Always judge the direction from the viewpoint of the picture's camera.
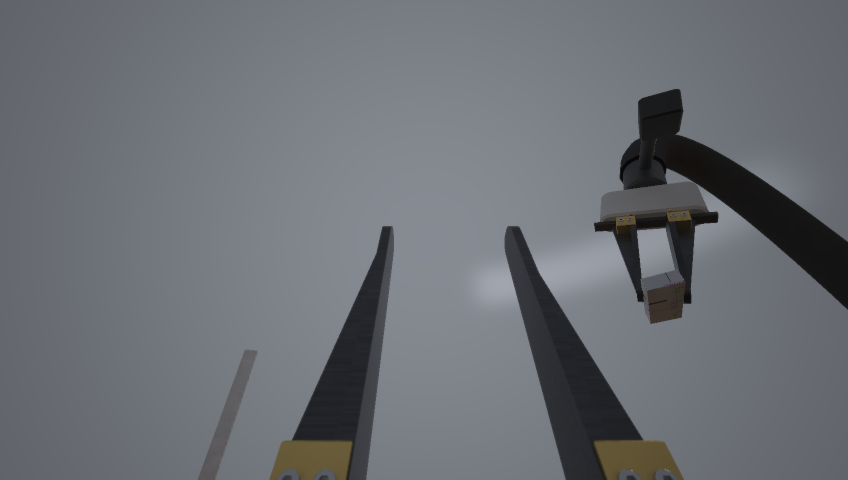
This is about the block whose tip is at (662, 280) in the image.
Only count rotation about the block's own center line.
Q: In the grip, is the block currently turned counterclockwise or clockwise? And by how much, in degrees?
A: Counterclockwise, 18°
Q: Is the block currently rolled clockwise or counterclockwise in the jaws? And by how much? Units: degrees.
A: Counterclockwise, 18°
